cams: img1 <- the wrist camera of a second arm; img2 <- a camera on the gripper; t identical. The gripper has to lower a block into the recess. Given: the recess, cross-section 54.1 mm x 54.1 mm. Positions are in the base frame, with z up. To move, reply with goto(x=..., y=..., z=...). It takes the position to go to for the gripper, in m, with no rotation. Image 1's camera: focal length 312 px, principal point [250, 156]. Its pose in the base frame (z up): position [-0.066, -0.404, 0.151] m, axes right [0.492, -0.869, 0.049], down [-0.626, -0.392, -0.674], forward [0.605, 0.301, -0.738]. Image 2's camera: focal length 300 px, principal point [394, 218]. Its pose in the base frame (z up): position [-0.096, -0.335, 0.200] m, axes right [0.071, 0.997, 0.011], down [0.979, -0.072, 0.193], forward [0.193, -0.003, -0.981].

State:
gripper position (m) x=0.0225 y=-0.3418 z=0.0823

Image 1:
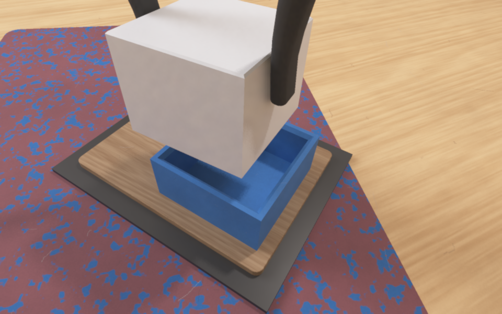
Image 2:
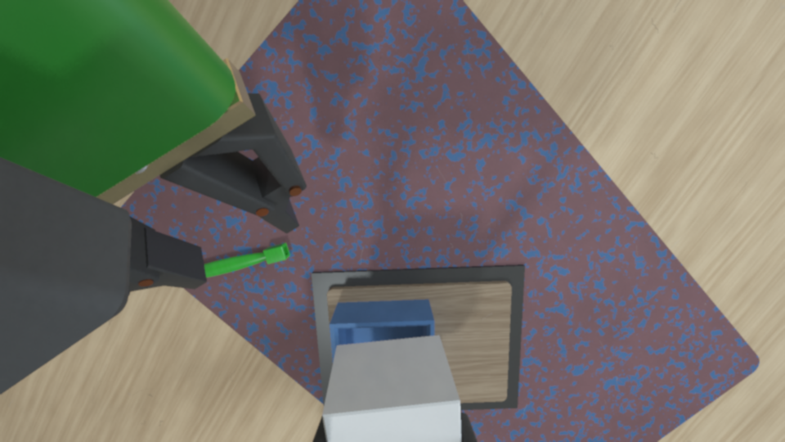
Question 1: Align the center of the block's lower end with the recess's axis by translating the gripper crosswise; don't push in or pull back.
goto(x=0.0307, y=-0.3475, z=0.0823)
